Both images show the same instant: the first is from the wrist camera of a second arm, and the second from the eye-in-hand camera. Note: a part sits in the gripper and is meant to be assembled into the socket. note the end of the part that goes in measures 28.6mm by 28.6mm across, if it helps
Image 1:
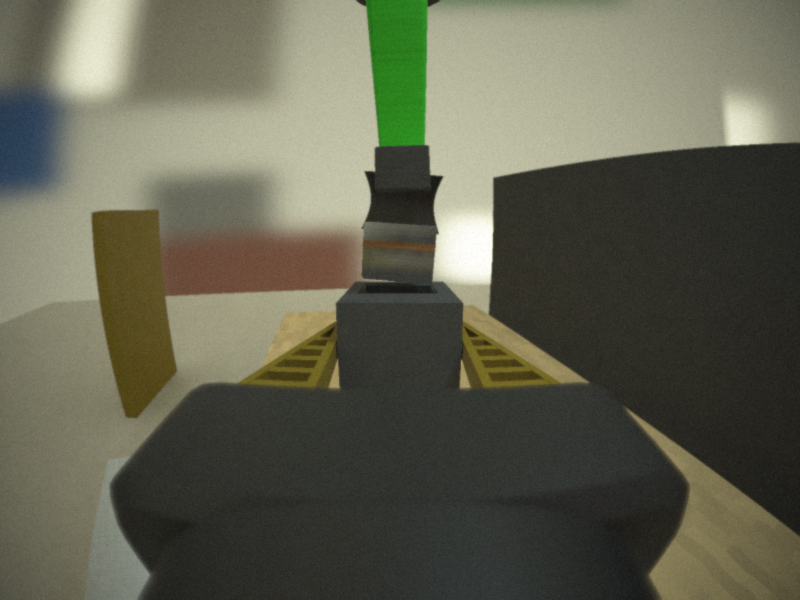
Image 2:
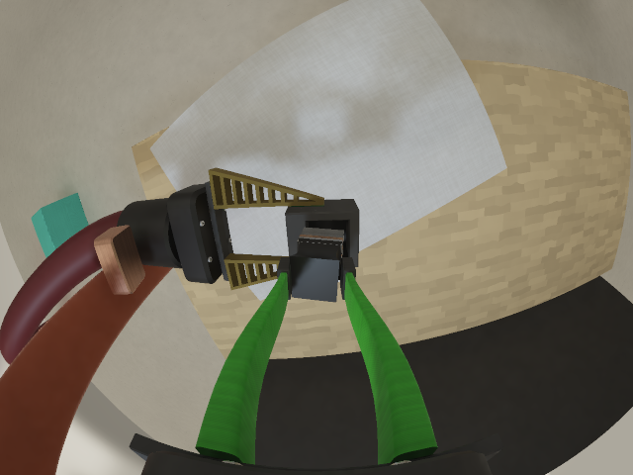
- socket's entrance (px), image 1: (397, 287)
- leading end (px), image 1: (399, 273)
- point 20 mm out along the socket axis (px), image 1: (397, 243)
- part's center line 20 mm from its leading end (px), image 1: (402, 228)
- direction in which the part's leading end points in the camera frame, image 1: [-0.06, 0.95, 0.31]
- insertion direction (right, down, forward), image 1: [0.00, 0.98, 0.17]
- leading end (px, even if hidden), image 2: (323, 245)
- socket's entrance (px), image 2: (328, 240)
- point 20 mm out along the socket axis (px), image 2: (329, 252)
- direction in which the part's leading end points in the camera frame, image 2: [0.16, -0.45, 0.88]
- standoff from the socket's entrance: 7 mm
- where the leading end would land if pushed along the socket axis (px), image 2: (323, 241)
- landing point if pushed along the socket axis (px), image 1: (399, 288)

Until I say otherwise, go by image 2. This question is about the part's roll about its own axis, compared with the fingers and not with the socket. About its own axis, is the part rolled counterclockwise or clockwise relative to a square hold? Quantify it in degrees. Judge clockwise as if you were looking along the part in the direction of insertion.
1° clockwise

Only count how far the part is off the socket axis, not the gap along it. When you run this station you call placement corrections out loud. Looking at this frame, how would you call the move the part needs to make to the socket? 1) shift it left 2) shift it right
2

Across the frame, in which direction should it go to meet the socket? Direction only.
right

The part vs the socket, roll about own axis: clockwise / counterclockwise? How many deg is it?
4° clockwise

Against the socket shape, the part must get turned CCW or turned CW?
CCW

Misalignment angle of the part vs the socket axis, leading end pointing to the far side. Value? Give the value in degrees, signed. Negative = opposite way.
-4

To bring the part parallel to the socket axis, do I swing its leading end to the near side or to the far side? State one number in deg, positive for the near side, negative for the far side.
-4

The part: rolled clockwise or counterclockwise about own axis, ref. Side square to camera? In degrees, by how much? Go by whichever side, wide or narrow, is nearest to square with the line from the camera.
12° counterclockwise

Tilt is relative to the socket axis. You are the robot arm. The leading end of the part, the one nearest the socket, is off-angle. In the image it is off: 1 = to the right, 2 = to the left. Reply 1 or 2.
1

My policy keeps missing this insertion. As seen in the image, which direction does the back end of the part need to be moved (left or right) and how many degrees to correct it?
Right, 8 degrees

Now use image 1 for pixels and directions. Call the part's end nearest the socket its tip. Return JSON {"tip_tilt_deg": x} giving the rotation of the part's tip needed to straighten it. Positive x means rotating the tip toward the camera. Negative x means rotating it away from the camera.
{"tip_tilt_deg": 8}
